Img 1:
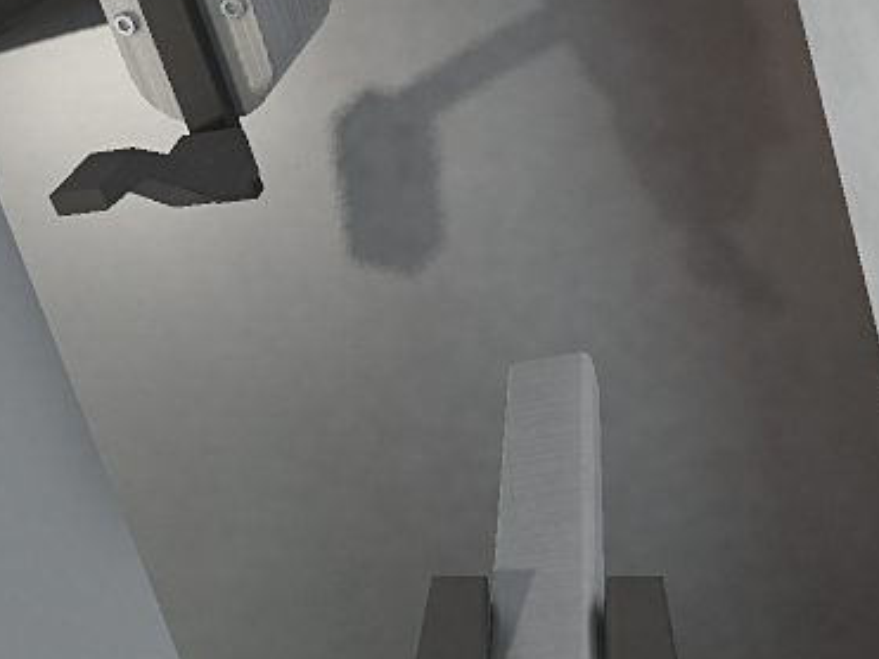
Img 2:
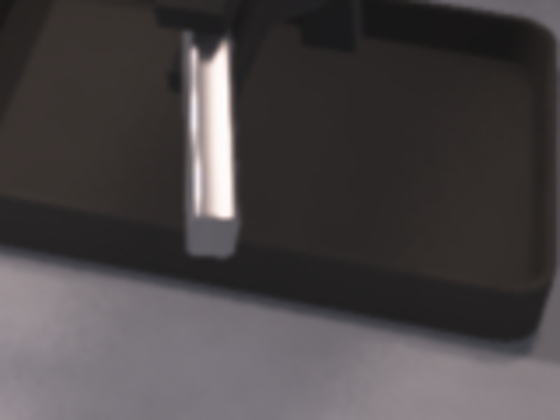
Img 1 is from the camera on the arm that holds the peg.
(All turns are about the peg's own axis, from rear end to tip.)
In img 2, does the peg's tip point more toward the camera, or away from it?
toward
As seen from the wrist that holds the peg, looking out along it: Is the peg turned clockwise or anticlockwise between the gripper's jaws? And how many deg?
anticlockwise, 12.5 deg
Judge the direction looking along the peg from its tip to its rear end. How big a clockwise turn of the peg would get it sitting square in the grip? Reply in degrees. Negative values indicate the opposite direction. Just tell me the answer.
-12.5
